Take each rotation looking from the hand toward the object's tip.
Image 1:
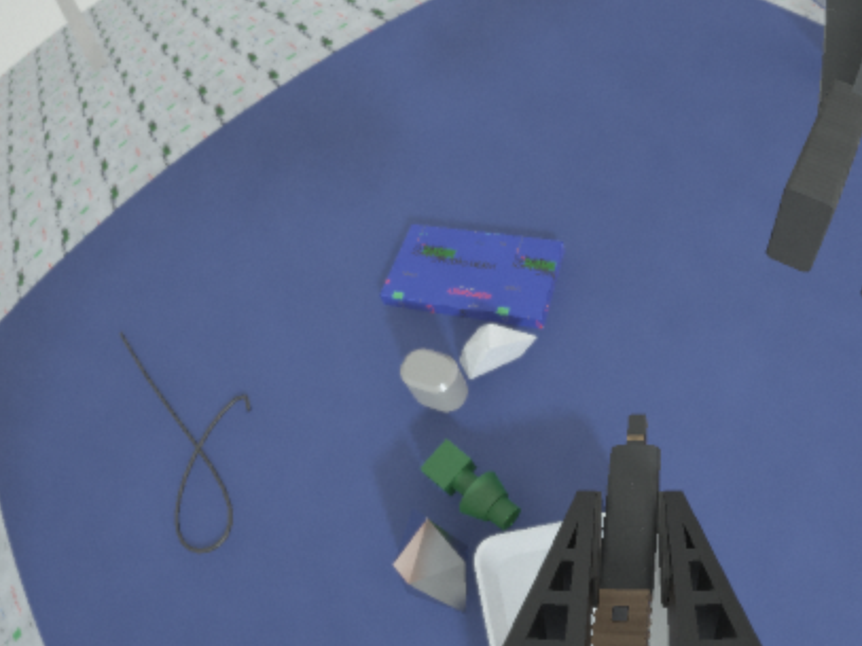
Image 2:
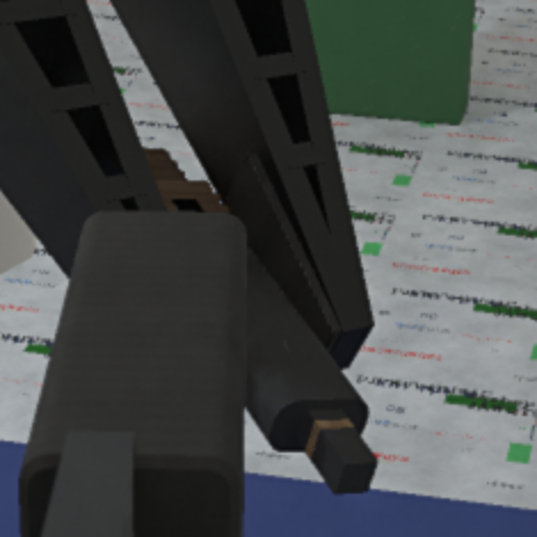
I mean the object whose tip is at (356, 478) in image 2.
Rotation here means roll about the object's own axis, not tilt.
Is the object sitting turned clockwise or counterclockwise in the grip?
Counterclockwise

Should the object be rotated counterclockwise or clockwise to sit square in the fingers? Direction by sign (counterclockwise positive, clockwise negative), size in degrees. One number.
-10
